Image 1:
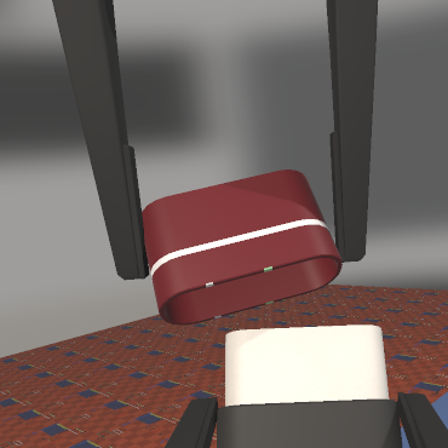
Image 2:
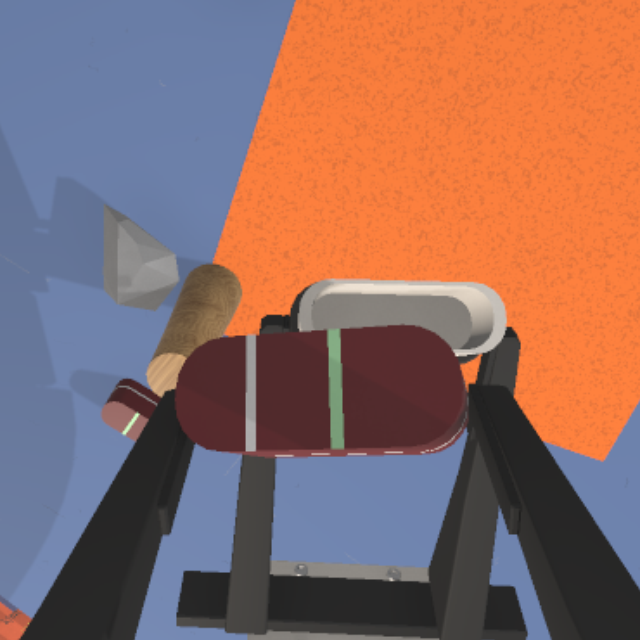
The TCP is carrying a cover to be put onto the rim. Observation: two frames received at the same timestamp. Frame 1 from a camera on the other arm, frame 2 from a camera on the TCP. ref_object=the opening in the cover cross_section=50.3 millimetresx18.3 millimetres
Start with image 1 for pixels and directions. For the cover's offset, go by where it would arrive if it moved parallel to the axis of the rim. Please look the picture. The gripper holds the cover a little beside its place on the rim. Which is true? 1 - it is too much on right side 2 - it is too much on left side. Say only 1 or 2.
2
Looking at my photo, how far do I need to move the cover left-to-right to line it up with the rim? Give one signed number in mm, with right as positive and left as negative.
+14 mm
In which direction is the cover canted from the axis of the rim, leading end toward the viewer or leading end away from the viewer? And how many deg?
toward, 8°
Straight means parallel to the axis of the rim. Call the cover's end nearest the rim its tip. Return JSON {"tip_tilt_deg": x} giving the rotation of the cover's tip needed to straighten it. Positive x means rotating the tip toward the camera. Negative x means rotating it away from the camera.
{"tip_tilt_deg": -8}
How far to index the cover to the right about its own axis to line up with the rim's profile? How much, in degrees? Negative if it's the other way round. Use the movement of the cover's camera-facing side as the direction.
-3
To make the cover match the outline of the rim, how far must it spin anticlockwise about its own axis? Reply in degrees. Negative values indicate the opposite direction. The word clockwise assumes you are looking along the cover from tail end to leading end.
-3
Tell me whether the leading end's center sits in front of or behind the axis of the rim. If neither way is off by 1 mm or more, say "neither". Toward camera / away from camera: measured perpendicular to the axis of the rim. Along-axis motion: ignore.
in front
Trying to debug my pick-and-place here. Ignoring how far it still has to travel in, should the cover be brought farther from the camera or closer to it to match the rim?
Farther
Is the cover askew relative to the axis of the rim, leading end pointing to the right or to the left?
right
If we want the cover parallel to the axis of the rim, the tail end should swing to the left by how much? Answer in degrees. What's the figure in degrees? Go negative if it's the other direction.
-15
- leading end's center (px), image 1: [254, 291]
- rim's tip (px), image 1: [303, 334]
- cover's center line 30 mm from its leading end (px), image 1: [227, 209]
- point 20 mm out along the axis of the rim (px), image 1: [300, 275]
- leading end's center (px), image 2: [345, 406]
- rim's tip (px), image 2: [402, 316]
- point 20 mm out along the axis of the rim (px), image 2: [417, 308]
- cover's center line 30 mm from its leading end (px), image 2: [313, 389]
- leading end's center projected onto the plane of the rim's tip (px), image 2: [343, 404]
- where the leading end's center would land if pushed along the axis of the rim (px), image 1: [254, 317]
